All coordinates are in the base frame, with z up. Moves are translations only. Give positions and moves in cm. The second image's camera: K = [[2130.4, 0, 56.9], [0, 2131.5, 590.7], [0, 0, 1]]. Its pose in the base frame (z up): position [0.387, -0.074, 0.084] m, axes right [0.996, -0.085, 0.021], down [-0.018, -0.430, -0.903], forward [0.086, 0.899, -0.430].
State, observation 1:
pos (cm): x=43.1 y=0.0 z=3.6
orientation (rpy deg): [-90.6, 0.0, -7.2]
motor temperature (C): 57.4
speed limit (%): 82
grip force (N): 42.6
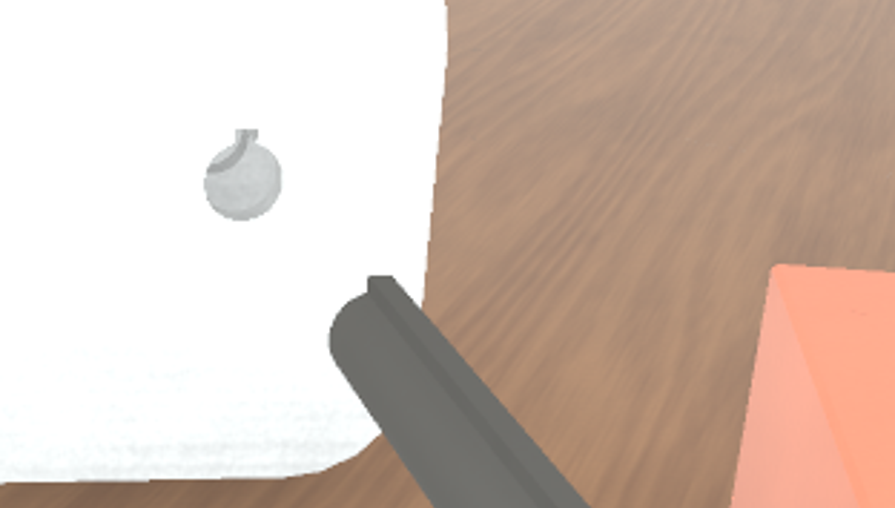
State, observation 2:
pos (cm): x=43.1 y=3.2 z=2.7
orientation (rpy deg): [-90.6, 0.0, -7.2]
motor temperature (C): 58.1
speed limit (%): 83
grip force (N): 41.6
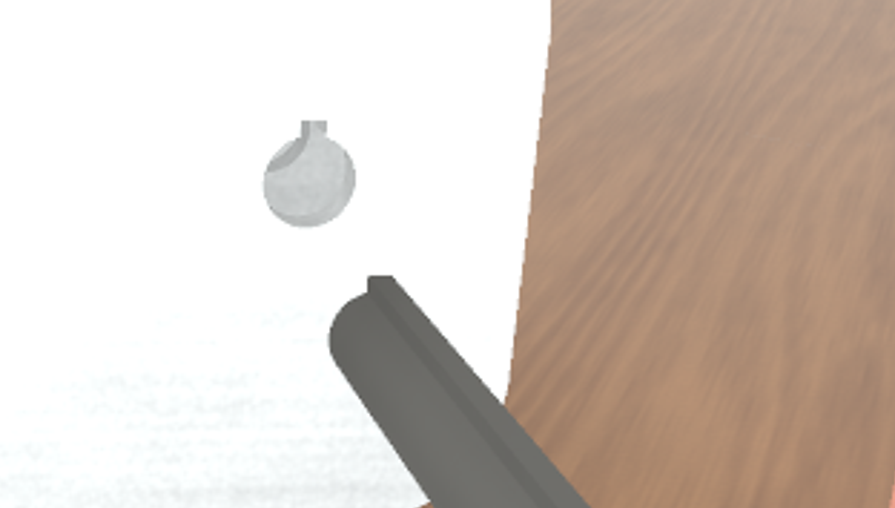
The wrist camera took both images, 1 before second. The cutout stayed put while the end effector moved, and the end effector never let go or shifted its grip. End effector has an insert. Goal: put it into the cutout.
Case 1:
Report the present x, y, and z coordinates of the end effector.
x=43.1 y=3.2 z=2.7
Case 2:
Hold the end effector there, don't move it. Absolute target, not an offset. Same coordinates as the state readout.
x=43.1 y=3.2 z=2.7
